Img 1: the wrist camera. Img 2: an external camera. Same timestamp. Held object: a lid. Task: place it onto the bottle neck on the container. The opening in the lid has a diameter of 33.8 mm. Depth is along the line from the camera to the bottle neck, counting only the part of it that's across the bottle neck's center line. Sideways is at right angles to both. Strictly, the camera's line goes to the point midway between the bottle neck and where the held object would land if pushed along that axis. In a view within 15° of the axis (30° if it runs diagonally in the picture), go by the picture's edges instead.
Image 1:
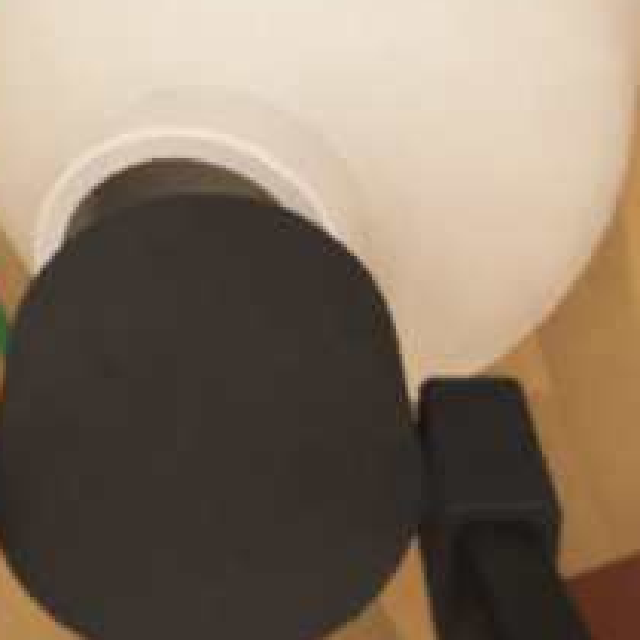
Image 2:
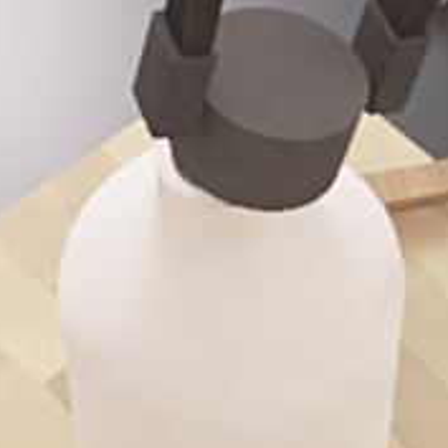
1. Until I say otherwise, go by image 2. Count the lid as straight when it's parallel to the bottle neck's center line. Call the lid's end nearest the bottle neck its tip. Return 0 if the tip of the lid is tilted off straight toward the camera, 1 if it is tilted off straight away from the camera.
0
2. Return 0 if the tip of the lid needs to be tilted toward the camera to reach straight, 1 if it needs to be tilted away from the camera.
1
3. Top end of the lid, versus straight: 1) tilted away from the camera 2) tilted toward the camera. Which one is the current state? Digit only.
1
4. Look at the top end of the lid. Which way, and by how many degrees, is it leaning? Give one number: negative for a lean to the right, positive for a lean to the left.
-13.3°
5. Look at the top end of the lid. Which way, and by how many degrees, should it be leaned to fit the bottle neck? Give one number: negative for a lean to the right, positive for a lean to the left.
+13.3°
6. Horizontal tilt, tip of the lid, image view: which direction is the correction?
Right
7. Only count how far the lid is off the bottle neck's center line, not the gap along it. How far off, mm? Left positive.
-5.1 mm
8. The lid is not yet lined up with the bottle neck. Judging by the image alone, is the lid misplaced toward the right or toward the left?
Toward the right
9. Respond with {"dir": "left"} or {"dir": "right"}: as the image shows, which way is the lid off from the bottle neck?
{"dir": "right"}
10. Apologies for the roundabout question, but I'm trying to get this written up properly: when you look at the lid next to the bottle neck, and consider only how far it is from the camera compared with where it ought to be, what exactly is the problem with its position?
It's too close to the camera
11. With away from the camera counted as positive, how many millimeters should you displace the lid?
4.6 mm
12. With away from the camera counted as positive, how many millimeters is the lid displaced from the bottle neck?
-4.6 mm
